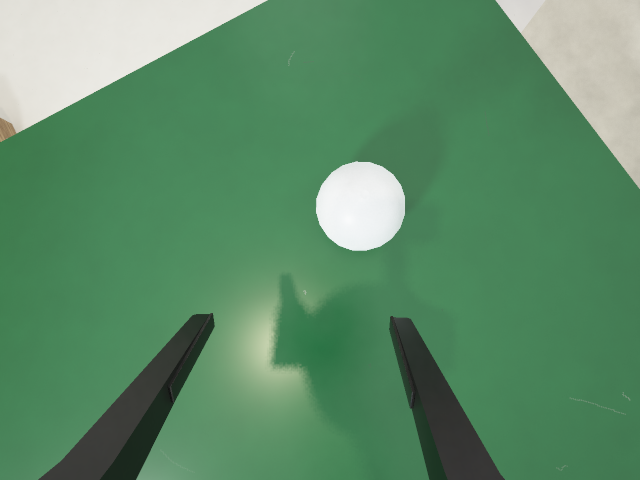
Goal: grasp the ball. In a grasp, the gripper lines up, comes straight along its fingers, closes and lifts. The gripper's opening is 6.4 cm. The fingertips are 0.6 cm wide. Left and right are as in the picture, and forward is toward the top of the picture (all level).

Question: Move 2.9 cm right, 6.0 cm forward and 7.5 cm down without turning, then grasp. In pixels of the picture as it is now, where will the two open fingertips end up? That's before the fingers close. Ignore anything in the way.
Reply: (307, 208) and (412, 209)

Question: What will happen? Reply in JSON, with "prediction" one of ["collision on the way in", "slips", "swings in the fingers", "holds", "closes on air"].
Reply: {"prediction": "holds"}
